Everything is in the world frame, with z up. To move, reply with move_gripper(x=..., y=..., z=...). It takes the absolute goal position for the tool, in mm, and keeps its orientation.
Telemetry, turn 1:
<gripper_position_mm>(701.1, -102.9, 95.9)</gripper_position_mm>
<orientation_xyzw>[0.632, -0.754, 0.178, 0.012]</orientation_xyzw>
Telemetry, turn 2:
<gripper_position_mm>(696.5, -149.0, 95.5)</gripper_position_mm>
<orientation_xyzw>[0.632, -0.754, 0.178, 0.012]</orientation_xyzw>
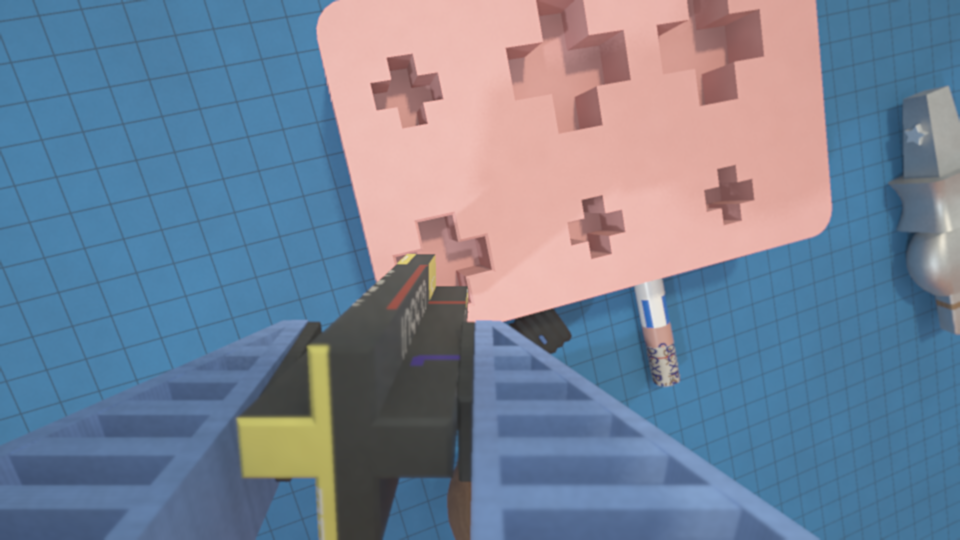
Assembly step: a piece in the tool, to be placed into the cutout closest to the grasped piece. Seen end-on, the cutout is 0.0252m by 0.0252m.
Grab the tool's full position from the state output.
(696.5, -149.0, 95.5)
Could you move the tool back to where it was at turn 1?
move_gripper(x=701.1, y=-102.9, z=95.9)
